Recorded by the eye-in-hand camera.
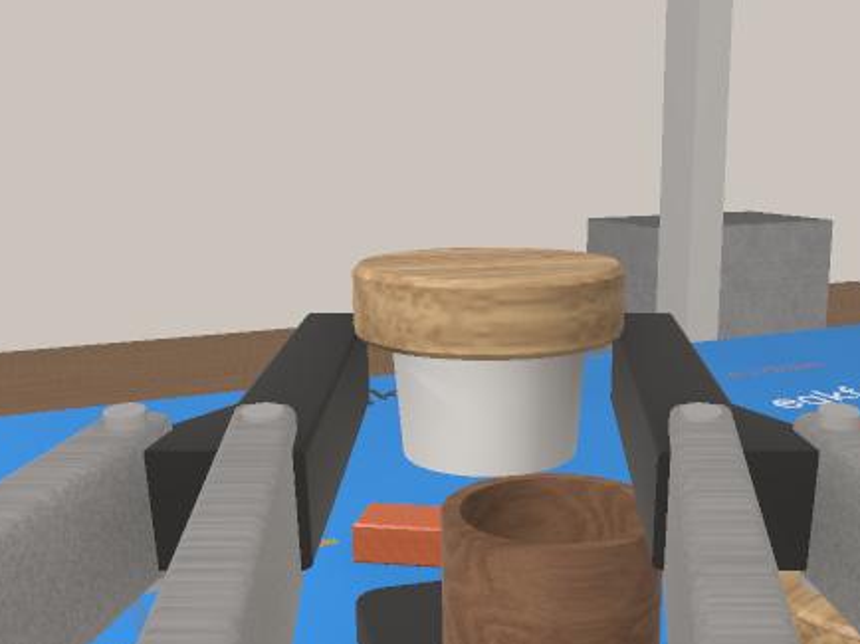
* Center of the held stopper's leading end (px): [490, 449]
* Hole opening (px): [552, 508]
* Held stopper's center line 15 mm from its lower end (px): [489, 354]
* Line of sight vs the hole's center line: 69.6°
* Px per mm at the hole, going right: 6.3
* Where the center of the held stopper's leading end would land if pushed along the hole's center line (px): [490, 511]
